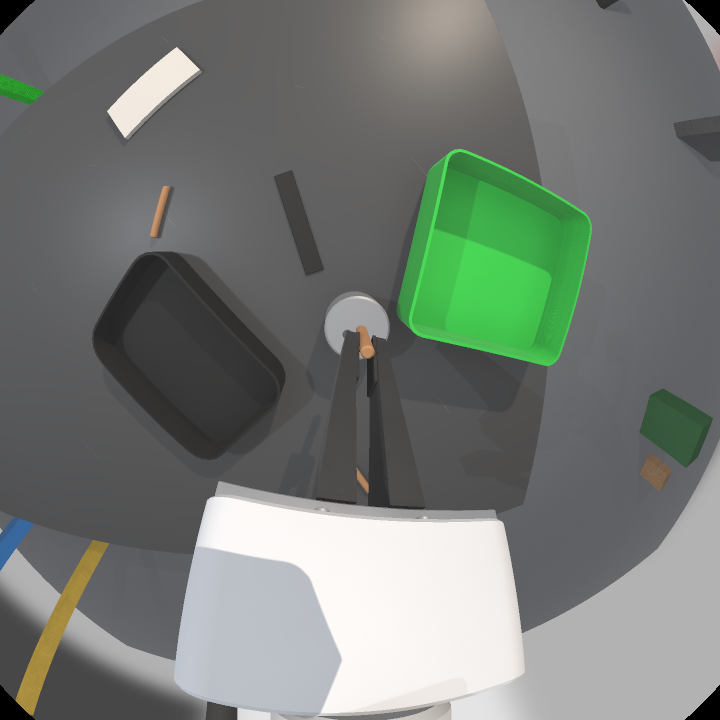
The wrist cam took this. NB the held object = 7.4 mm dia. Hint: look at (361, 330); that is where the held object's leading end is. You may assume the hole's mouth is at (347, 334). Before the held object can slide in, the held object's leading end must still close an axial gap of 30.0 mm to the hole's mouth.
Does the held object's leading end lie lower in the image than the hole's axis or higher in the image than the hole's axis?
Higher
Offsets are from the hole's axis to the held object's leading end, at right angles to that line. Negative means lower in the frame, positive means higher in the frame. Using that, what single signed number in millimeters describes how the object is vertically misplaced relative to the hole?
+10 mm
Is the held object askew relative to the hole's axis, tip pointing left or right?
Right
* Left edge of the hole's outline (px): (342, 334)
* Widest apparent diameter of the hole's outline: 10 px
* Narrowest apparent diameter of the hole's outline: 10 px
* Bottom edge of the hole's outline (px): (347, 339)
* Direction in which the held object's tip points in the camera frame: [-0.06, -0.33, 0.94]
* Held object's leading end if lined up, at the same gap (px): (349, 345)
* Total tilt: 1.6°
